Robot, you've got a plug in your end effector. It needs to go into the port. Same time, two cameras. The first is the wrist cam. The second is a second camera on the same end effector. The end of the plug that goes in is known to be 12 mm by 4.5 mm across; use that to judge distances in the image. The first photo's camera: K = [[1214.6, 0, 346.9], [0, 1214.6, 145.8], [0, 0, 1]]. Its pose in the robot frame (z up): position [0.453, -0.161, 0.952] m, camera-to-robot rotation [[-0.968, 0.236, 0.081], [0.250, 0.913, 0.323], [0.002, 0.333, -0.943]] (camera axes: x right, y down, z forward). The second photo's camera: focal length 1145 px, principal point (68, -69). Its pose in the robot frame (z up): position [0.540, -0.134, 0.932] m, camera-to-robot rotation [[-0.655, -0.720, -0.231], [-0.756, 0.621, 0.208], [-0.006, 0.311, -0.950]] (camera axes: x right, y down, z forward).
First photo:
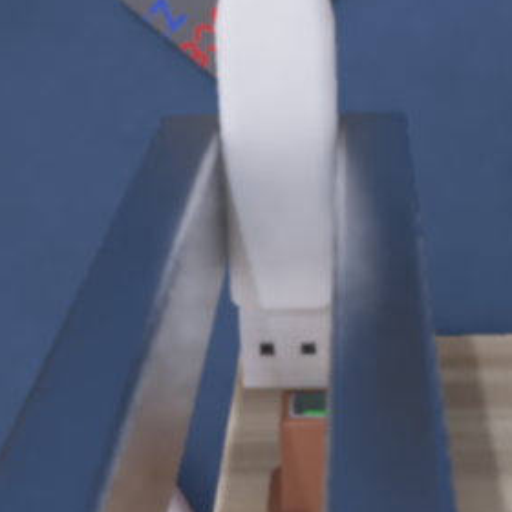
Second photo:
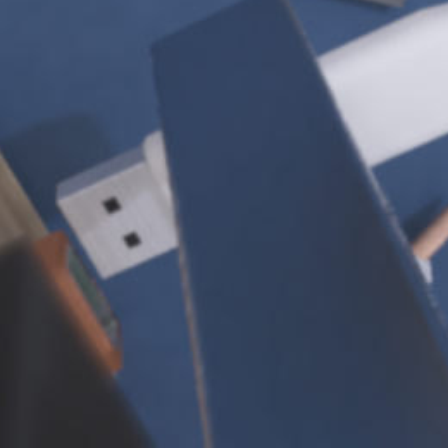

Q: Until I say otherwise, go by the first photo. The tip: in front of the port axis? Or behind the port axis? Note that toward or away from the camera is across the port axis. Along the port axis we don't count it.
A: Behind
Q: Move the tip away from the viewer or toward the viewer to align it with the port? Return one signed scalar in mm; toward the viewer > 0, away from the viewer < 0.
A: 4.0
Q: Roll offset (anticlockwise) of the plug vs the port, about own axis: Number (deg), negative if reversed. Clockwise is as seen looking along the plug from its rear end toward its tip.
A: 0
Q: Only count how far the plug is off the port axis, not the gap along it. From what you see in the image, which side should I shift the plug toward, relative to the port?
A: The right
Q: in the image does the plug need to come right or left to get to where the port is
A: right
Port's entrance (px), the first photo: (341, 404)
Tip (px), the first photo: (290, 379)
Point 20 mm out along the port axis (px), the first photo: (337, 262)
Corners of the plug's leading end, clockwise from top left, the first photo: (246, 371), (336, 369), (335, 387), (243, 388)
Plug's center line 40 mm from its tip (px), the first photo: (277, 86)
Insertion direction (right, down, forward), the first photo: [0.02, 0.94, 0.33]
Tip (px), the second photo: (79, 231)
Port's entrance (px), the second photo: (92, 297)
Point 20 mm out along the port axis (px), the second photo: (244, 230)
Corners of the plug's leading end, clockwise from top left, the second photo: (56, 183), (101, 259), (102, 280), (55, 202)
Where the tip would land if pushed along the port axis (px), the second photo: (67, 237)
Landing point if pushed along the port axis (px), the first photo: (290, 390)
